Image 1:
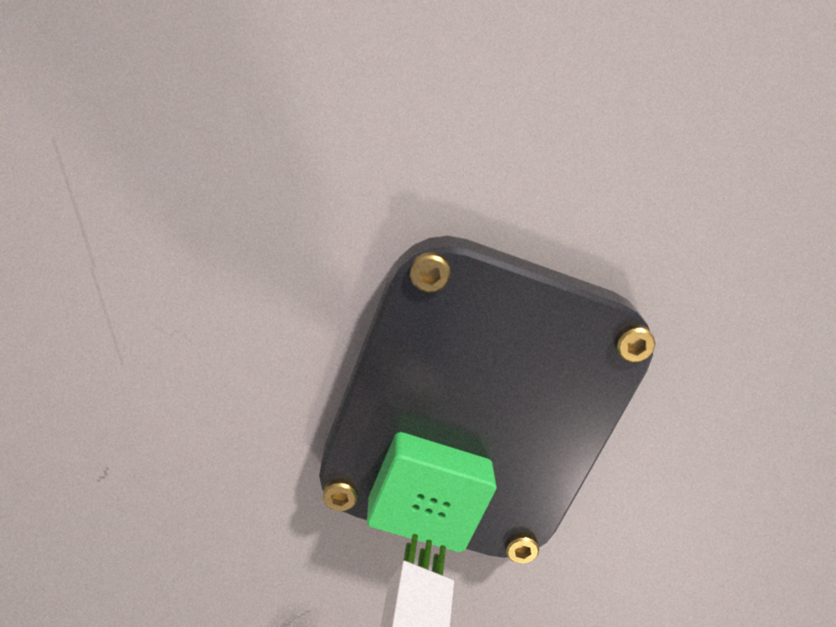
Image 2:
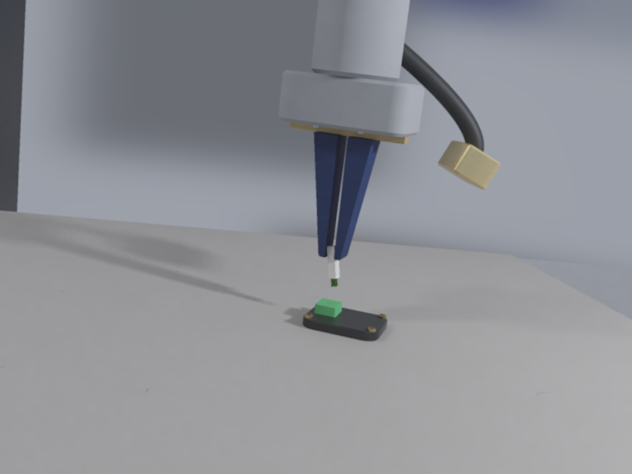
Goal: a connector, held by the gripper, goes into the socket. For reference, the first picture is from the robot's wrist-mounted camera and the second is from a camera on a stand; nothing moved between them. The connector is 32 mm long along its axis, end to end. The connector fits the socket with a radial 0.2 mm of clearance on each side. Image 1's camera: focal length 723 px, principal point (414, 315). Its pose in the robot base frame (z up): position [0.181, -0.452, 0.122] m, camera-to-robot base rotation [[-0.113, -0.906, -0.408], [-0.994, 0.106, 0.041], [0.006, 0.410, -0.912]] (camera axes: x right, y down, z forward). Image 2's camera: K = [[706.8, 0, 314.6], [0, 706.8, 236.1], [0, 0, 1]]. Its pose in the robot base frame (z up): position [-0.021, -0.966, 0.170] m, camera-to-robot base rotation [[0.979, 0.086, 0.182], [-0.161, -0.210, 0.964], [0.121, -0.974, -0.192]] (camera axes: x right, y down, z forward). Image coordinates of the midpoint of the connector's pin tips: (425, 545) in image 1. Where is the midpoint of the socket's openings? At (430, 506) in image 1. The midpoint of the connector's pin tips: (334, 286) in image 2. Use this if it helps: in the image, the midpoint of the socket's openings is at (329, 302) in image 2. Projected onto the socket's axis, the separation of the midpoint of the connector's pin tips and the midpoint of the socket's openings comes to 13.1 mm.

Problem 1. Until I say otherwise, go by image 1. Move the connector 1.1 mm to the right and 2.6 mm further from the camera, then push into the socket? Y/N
No. Tilt the connector's tail end 7.9° to the right and 9.0° nearer to the camera, pivoting on its tip. Turn it 4.3° anticlockwise, as seen from its tail end. Then make that move, and slide it straight in.
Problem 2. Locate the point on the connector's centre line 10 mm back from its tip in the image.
(418, 598)
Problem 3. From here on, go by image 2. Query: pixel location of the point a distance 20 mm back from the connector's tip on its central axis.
(333, 261)
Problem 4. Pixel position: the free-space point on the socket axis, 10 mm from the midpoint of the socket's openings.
(330, 290)
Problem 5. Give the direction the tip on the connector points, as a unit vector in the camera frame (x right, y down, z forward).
[0.05, 1.00, 0.07]
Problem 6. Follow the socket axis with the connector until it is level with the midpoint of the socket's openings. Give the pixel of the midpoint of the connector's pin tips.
(332, 302)
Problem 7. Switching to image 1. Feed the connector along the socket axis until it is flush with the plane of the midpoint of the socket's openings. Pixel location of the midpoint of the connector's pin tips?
(424, 495)
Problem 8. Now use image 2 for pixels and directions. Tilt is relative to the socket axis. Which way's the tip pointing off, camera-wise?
Toward the camera.
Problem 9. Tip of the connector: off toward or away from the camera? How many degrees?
Toward, 6.6°
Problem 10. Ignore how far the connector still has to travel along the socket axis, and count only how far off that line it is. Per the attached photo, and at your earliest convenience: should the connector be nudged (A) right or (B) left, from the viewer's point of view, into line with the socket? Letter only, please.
B
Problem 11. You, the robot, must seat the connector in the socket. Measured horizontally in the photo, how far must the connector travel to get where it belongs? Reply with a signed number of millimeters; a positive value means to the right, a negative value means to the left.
-2.5 mm
